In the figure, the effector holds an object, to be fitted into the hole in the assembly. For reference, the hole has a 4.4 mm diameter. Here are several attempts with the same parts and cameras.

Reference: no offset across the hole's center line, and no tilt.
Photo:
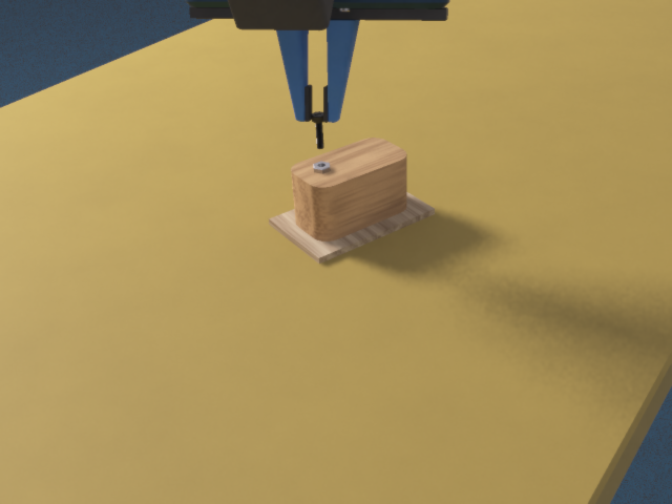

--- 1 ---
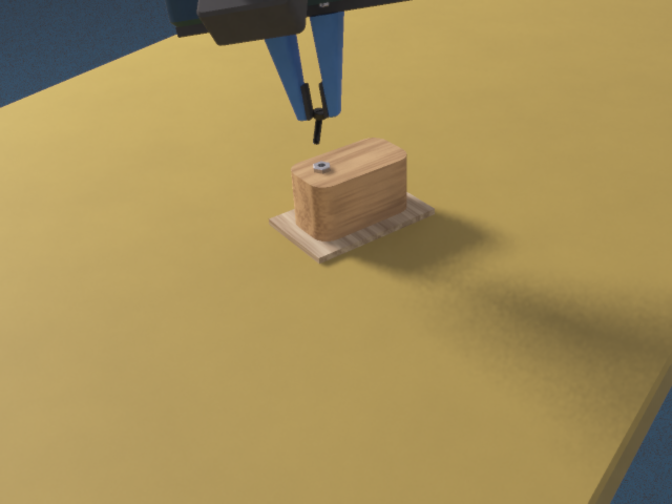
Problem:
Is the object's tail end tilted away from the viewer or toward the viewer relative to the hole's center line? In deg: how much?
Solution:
toward, 6°
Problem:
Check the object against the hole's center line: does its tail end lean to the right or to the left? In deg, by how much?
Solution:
right, 9°
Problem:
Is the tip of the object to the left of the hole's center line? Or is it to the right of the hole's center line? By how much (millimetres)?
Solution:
left, 2.2 mm

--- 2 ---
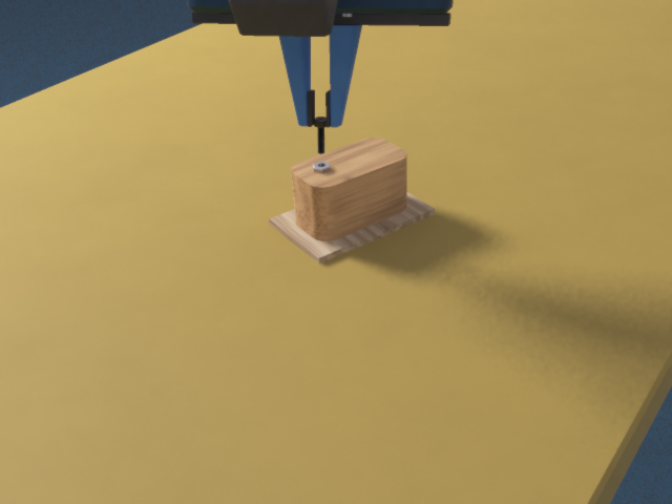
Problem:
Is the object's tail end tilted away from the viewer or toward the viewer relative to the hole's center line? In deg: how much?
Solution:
0°
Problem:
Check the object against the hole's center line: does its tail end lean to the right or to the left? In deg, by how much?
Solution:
right, 3°
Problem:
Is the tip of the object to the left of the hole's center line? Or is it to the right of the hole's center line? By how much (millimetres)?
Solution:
right, 0.2 mm

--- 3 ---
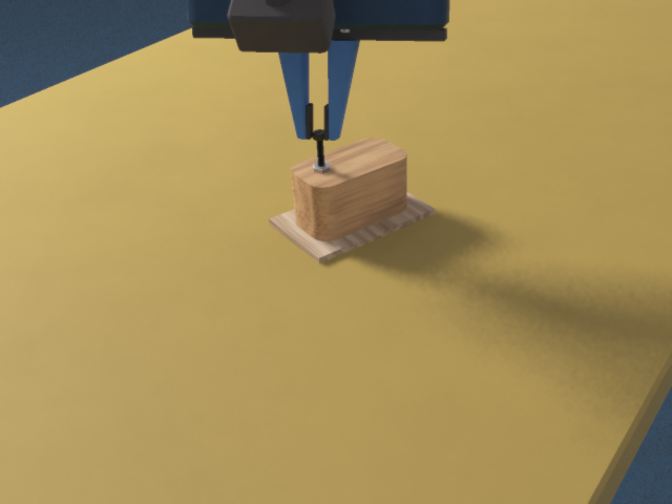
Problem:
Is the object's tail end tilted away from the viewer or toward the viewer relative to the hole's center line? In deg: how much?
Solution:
0°
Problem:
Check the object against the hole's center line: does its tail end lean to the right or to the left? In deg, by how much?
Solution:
0°
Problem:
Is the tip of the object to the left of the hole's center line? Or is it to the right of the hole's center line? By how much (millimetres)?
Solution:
left, 0.2 mm

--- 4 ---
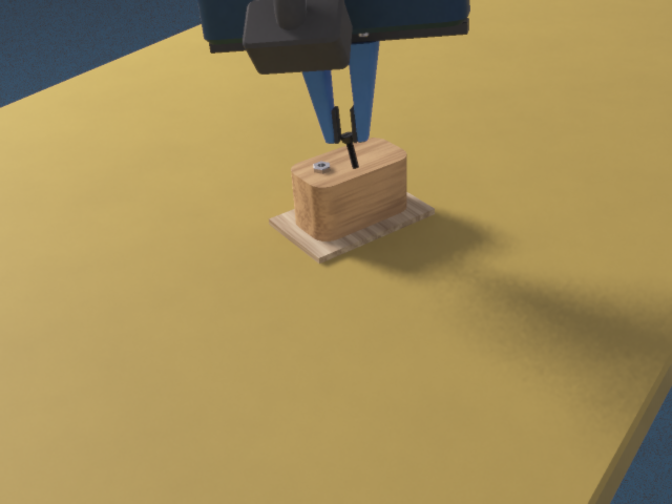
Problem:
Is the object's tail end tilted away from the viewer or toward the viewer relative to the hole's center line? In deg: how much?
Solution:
away, 3°
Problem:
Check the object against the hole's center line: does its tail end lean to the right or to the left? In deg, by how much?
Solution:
left, 11°
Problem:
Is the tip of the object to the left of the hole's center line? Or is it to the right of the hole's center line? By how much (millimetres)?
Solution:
right, 18.6 mm

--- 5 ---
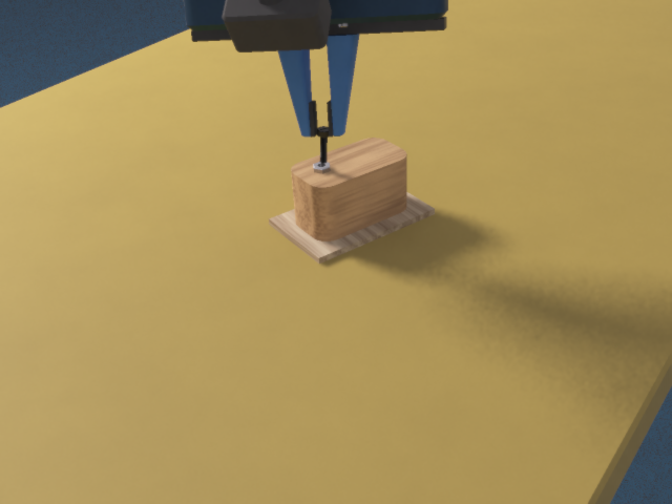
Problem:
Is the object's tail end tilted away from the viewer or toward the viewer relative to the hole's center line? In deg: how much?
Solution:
0°
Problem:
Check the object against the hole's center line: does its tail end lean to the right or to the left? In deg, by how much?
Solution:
right, 4°
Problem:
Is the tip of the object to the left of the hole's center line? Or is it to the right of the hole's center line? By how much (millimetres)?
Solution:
right, 1.1 mm

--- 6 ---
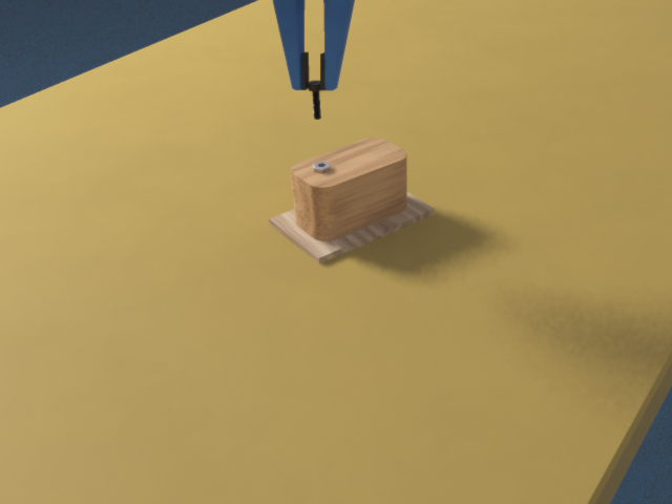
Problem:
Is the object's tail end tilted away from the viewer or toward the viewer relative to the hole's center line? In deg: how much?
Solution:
0°
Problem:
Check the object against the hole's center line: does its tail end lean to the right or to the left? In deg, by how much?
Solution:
0°
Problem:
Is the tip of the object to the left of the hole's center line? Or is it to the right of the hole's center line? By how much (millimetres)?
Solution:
left, 0.6 mm

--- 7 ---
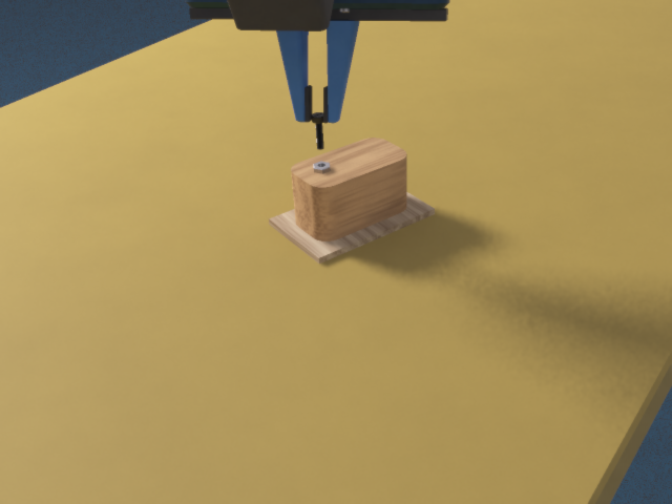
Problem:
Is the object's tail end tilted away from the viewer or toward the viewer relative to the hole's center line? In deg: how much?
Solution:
0°
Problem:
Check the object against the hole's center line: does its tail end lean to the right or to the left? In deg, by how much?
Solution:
0°
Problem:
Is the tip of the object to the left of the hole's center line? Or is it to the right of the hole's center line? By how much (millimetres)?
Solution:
0.0 mm
